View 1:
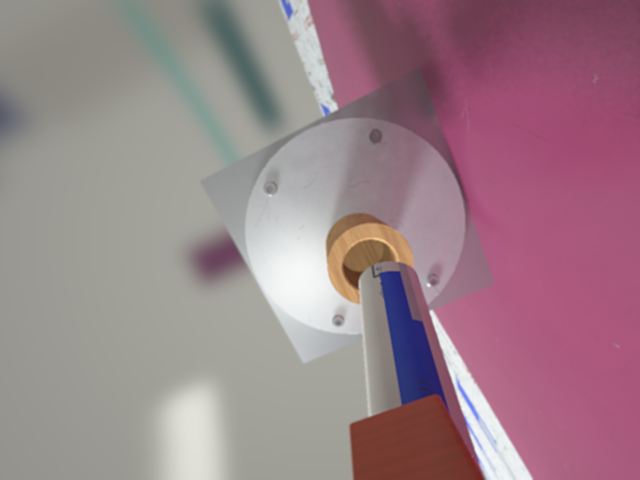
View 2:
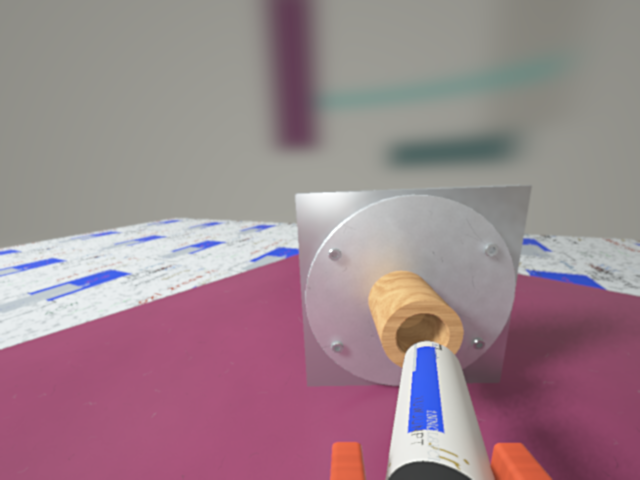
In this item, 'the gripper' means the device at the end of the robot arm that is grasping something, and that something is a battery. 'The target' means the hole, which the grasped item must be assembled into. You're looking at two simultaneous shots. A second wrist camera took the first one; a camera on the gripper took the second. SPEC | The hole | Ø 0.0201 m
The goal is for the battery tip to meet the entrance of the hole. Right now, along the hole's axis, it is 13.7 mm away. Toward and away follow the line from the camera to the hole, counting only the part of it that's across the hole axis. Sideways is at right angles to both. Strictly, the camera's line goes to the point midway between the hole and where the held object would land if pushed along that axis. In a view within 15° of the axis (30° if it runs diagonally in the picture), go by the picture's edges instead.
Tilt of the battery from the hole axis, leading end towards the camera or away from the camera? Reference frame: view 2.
Away

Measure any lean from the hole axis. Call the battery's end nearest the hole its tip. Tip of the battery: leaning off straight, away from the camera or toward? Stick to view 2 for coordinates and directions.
Away
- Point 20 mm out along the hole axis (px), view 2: (445, 375)
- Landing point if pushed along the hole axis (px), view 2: (417, 342)
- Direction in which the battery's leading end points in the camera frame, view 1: [0.06, -0.62, 0.79]
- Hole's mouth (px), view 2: (422, 336)
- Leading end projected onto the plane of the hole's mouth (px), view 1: (378, 267)
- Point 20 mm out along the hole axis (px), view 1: (383, 288)
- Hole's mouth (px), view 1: (370, 265)

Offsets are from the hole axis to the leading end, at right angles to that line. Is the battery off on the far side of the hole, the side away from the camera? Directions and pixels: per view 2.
Yes

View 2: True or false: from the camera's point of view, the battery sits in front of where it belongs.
False
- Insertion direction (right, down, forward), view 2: [0.02, -0.24, 0.97]
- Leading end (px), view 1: (387, 281)
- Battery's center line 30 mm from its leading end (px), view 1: (407, 381)
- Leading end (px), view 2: (431, 367)

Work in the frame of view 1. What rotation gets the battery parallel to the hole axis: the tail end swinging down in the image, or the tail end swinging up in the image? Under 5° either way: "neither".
Up

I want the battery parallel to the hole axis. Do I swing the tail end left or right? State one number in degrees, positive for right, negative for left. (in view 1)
4
